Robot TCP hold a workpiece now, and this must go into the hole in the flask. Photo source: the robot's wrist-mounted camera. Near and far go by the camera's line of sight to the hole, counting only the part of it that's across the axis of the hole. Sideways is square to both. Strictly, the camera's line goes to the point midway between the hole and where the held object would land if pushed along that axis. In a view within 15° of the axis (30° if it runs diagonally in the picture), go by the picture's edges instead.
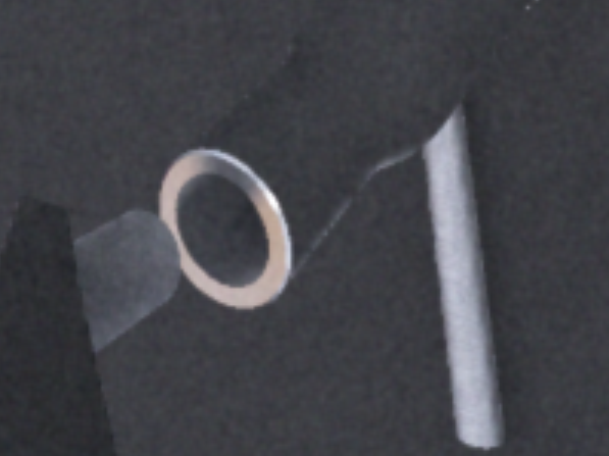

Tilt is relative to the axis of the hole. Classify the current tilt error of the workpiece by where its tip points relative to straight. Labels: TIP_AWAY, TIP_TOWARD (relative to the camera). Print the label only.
TIP_AWAY
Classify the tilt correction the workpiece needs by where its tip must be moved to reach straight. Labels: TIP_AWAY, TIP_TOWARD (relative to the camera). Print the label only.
TIP_TOWARD
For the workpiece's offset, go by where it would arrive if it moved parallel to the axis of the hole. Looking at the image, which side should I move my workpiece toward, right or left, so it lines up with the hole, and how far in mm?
Right, 4 mm
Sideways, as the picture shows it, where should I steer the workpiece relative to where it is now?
Further right
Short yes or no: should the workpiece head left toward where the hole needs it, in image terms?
No
